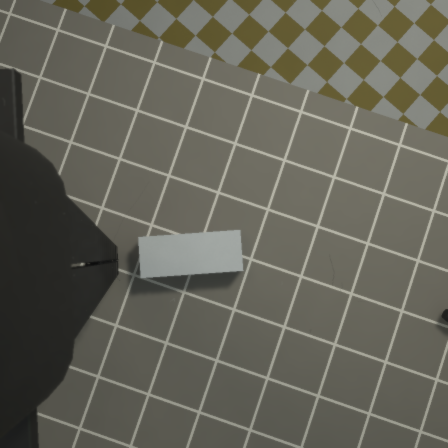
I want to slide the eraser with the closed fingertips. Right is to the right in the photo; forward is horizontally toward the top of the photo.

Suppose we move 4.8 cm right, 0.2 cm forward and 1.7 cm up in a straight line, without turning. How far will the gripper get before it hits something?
About 1.6 cm
